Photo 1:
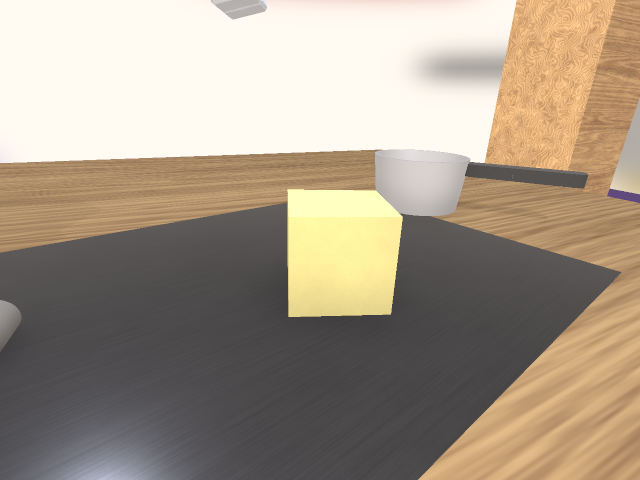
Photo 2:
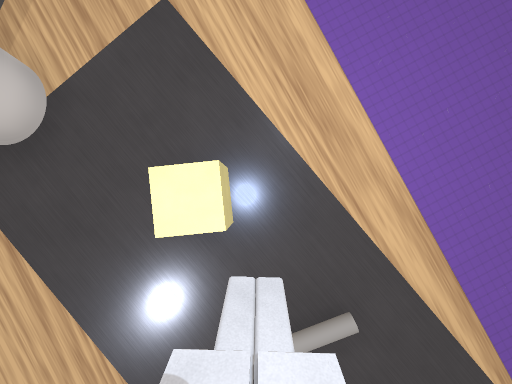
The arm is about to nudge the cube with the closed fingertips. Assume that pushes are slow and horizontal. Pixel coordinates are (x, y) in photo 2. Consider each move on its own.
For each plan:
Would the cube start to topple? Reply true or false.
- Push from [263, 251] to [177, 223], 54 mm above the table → false
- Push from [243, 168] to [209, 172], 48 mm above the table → false
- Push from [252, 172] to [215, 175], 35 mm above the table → false
